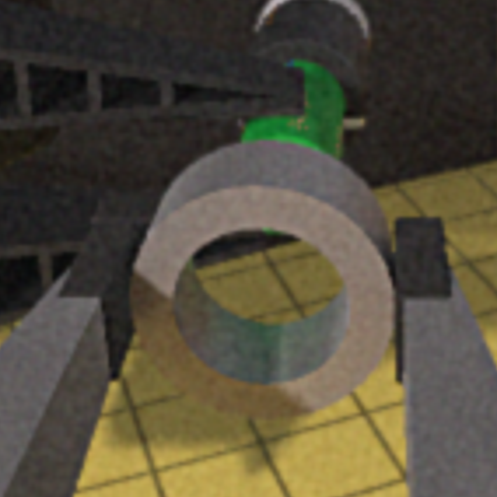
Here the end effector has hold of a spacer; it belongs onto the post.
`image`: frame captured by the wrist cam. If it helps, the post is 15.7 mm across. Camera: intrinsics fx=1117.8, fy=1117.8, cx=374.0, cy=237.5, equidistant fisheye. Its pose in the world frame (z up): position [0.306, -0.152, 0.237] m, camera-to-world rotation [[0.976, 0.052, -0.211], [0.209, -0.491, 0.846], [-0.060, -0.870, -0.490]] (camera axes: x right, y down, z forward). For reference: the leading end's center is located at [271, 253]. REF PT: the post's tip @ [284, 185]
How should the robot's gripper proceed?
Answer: It's lined up and straight, so slide it straight on.
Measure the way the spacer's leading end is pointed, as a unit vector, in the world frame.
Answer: [-0.21, 0.97, -0.07]
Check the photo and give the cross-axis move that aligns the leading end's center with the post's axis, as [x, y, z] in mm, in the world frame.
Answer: [0.0, 0.0, 0.0]
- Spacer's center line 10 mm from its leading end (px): [264, 290]
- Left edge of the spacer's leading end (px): [152, 230]
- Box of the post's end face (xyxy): [230, 135, 337, 234]
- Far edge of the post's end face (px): [275, 233]
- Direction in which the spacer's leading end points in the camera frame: [0.00, -0.43, 0.90]
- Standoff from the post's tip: 22.1 mm
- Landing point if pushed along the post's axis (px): [284, 185]
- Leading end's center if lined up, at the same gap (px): [271, 253]
